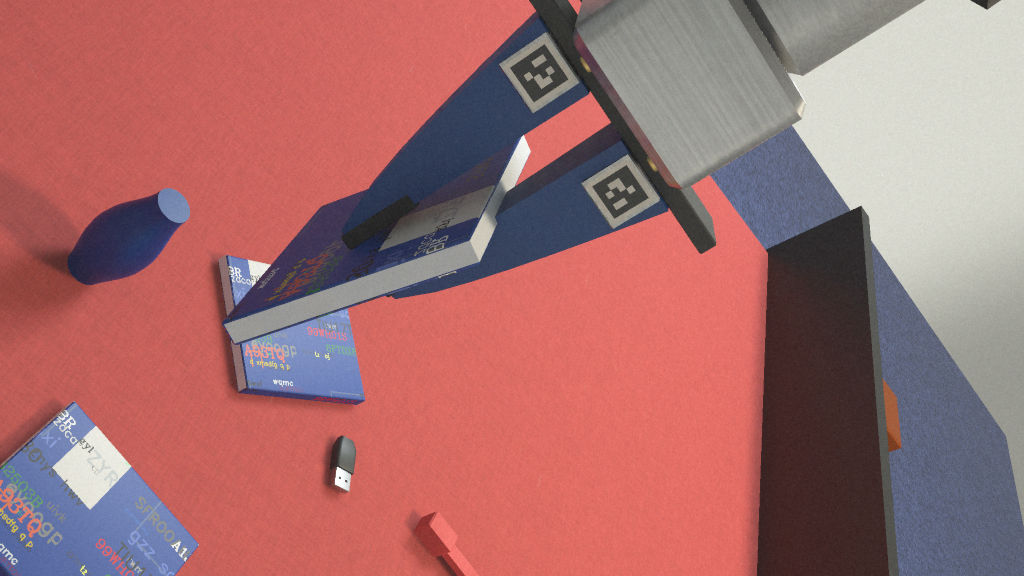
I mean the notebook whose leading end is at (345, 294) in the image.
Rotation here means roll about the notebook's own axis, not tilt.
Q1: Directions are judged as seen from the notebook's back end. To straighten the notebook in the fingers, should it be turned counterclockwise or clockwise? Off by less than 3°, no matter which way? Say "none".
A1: Clockwise
